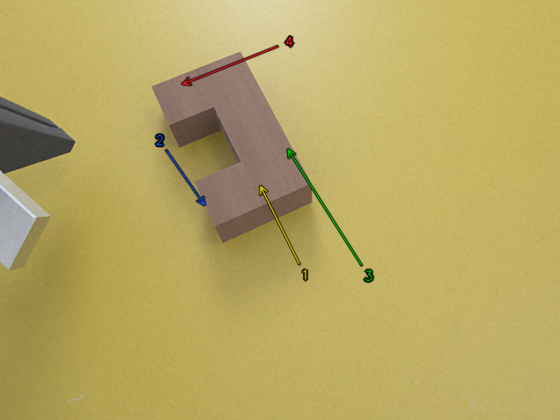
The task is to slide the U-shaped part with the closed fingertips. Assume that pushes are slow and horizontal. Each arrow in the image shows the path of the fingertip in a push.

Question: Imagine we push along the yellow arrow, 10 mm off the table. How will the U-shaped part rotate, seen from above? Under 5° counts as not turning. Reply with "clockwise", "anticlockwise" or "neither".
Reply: neither
